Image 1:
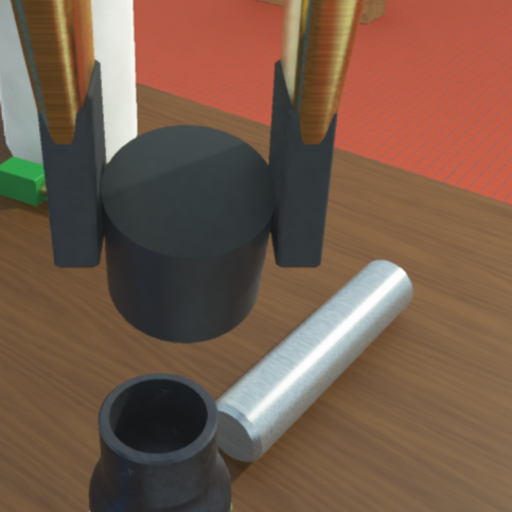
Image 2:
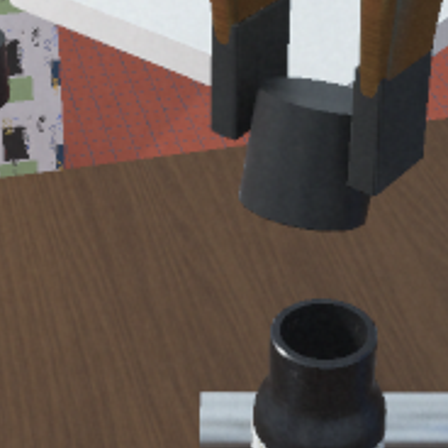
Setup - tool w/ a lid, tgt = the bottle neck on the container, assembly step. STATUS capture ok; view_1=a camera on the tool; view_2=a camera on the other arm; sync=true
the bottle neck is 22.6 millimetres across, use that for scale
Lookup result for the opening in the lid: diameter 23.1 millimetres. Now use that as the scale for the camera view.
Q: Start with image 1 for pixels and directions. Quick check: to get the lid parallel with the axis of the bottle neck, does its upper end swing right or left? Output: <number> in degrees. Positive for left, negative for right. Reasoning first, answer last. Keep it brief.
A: Bottom at (183, 277)
20 mm back along its center line: (188, 201)
If it were straight, that would be at (183, 175)
The difference has a component of 3.7 px right
At about 6.5 px/mm, that's 3.7 / 6.5 = 0.6 mm
Its upper end leans asin(0.6 / 20) = 2° that way, so its bottom points left
So: 2
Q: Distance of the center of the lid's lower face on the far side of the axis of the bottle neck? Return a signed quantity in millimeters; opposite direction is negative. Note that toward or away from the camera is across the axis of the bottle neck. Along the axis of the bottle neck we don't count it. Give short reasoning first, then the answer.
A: Image 1: bottom at (183, 277), bottle neck at (158, 414)
Image 2: bottom at (302, 208), bottle neck at (324, 330)
Let g be the gap along the axis, d the offset away from image 1's camera, and s the offset to the right in image 1
s ≈ 4.9 mm
In image 1 it looks 22.3 mm out along the axis: 0.68 g + 0.73 d - 0.02 s = 22.3
In image 2 it looks 23.6 mm out along the axis: 0.78 g - 0.54 d + 0.32 s = 23.6
Solving: g = 30.1 mm, d = 2.7 mm
So: 2.7
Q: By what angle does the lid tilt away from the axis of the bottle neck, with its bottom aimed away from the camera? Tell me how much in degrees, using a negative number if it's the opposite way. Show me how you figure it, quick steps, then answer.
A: If it were straight, the lid would be seen about 53° from end-on
It's seen about 35° from end-on
Its upper end leans 53 - 35 = 18° toward the camera, so its bottom points away from the camera
So: 18
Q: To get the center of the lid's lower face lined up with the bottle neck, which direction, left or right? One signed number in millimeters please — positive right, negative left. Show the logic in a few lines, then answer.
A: Bottom at (183, 277), bottle neck at (158, 414)
Gap along the axis ≈ 30.0 mm
Pushed straight on, it lands at (184, 403)
Its miss has a component of 25.9 px right
Scale that way ≈ 5.3 px/mm
Offset = 25.9 / 5.3 = 4.9 mm
So: -4.9
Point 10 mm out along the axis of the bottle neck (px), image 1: (157, 375)
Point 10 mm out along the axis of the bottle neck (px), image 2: (325, 292)
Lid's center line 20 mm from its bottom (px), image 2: (320, 112)
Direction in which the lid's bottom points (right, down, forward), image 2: [-0.18, 0.96, 0.21]
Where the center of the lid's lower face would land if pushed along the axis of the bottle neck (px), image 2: (297, 328)
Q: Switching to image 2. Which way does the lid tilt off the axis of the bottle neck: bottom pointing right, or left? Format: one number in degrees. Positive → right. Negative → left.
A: -8
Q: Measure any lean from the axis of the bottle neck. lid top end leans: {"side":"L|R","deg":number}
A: {"side":"R","deg":8}
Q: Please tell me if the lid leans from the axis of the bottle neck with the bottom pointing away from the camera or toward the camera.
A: Toward
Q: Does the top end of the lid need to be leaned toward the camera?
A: Yes
